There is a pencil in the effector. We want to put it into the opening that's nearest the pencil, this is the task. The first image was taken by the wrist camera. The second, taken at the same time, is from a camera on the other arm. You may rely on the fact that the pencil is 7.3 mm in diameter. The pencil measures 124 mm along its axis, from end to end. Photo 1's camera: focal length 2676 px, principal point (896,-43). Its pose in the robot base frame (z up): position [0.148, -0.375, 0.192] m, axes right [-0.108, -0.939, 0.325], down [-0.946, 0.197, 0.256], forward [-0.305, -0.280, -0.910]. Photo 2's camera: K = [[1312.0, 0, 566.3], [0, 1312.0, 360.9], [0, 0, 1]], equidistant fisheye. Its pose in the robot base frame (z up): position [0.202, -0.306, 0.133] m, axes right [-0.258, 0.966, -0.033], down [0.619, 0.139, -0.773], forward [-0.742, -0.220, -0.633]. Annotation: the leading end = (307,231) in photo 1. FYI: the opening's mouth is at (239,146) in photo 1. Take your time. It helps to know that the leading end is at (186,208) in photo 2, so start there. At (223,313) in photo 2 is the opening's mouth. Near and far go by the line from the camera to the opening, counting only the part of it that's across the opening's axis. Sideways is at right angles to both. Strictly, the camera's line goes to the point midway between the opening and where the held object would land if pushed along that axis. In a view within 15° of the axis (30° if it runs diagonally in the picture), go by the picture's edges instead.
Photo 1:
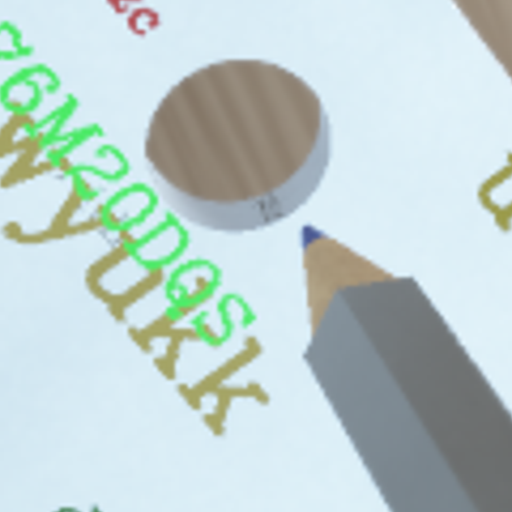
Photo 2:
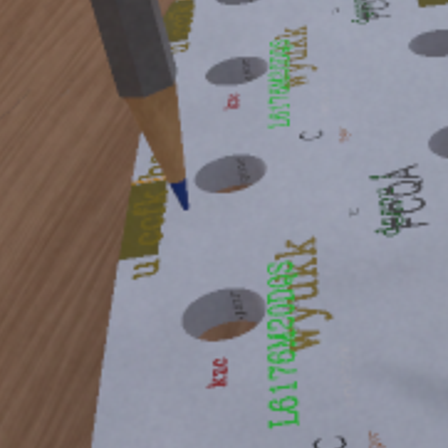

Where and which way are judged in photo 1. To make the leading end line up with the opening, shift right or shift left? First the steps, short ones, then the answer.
Leading end at (307,231), opening at (239,146)
Gap along the axis ≈ 14.7 mm
Pushed straight in, it lands at (275,142)
Its miss has a component of 35.5 px right
Scale that way ≈ 17.74 px/mm
Offset = 35.5 / 17.74 = 2.0 mm
=> Left
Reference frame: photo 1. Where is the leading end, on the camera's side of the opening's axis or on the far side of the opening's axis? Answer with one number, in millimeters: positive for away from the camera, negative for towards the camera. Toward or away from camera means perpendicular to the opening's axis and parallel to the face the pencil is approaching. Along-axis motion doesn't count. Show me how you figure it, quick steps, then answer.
Photo 1: leading end at (307,231), opening at (239,146)
Photo 2: leading end at (186,208), opening at (223,313)
Let g be the gap along the axis, d the offset away from photo 1's camera, and s the offset to the right in photo 1
s ≈ 2.0 mm
In photo 1 it looks 5.4 mm out along the axis: 0.34 g + 0.94 d - 0.02 s = 5.4
In photo 2 it looks 12.8 mm out along the axis: 0.82 g + 0.51 d + 0.27 s = 12.8
Solving: g = 14.6 mm, d = 0.5 mm
=> 0.5
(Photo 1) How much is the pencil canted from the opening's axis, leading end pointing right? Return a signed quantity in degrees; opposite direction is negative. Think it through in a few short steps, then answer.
Leading end at (307,231)
30 mm back along its center line: (453,460)
If it were straight, that would be at (394,474)
The difference has a component of 60.5 px right
At about 23.76 px/mm, that's 60.5 / 23.76 = 2.5 mm
Its back end leans asin(2.5 / 30) = 5° that way, so its leading end points left
=> -5
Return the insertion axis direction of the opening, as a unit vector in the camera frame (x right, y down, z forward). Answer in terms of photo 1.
[-0.33, -0.26, 0.91]
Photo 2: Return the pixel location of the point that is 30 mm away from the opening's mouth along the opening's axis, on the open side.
(174,93)
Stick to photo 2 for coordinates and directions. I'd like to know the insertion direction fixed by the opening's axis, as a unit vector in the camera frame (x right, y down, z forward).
[0.03, 0.77, 0.63]
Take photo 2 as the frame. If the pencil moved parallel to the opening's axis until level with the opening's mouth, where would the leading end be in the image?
(210,310)
